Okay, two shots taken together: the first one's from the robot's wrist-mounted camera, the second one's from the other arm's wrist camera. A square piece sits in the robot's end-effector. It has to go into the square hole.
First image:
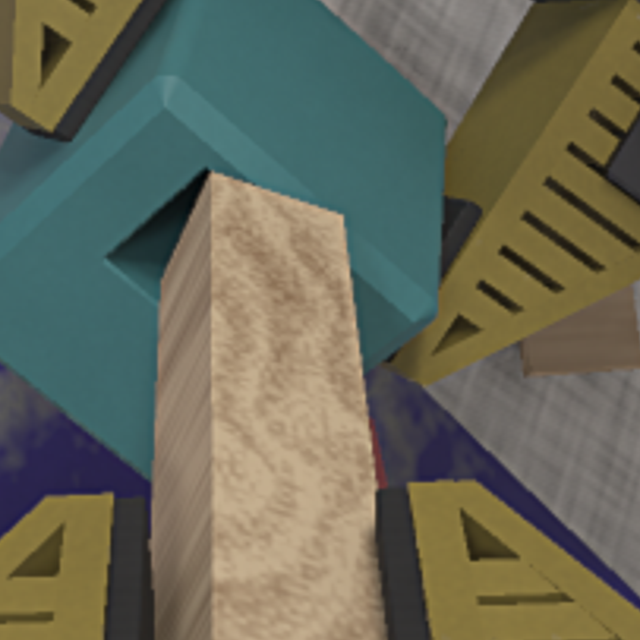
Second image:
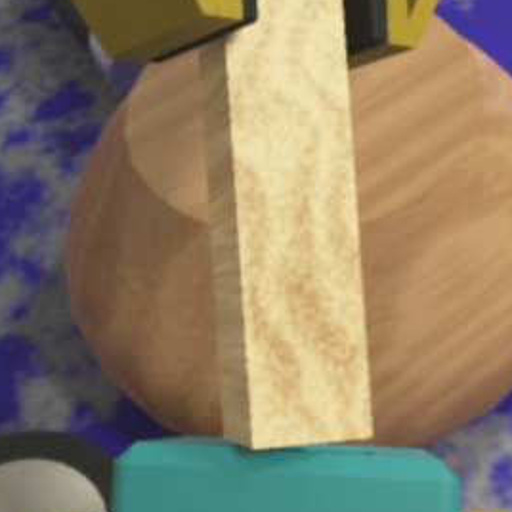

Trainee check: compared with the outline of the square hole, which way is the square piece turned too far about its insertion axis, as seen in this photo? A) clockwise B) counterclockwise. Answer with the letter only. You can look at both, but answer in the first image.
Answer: B

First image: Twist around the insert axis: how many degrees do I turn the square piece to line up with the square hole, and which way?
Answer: 21°, clockwise

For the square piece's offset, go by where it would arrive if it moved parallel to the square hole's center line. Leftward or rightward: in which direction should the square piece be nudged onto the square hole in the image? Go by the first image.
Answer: Leftward

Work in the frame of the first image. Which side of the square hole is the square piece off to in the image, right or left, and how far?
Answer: Right, 3.3 mm

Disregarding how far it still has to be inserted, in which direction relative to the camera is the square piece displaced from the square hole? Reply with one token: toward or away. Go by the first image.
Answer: toward

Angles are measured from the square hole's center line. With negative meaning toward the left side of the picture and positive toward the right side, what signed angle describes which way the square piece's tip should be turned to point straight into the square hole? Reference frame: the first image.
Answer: +8°
